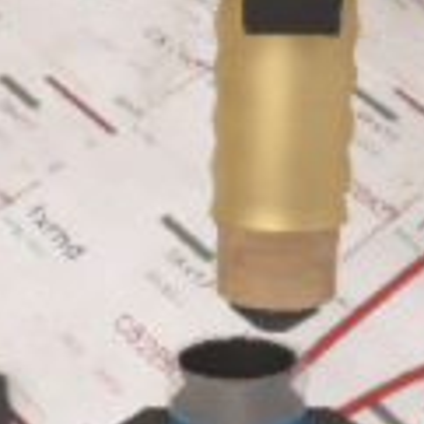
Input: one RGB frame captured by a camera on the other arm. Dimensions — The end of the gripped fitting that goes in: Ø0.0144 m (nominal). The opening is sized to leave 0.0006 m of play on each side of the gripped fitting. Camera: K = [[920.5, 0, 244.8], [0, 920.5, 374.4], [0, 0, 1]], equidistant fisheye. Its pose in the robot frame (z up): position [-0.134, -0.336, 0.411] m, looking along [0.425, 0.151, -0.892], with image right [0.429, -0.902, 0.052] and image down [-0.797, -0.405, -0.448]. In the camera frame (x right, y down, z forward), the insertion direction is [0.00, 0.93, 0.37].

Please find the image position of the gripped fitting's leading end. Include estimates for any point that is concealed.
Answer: (273,326)

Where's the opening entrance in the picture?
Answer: (236,357)

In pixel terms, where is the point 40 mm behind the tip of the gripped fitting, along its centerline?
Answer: (285,65)

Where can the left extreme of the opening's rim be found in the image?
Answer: (182,357)

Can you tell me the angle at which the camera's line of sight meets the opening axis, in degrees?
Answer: 69 degrees

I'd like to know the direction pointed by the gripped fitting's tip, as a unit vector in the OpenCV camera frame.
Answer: [-0.03, 0.93, 0.37]

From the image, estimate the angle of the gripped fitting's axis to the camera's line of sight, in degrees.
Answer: 71 degrees

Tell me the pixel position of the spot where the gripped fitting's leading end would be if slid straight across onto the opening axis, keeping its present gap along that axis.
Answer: (236,355)

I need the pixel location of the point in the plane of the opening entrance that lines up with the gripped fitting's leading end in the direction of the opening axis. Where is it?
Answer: (273,327)

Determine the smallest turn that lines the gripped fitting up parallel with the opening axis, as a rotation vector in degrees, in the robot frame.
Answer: [-1, -1, 1]

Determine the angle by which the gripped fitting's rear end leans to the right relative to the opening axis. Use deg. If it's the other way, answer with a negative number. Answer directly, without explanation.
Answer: 2

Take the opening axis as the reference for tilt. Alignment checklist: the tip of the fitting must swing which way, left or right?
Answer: right

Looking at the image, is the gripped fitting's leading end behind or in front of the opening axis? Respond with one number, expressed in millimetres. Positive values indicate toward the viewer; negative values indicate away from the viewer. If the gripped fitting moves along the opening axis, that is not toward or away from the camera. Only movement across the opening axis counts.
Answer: -12.8

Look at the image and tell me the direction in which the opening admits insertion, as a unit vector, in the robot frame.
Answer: [-0.58, -0.32, -0.75]

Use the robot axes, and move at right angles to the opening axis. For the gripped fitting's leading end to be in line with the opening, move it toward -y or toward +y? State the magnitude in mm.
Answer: +y, 1.4 mm
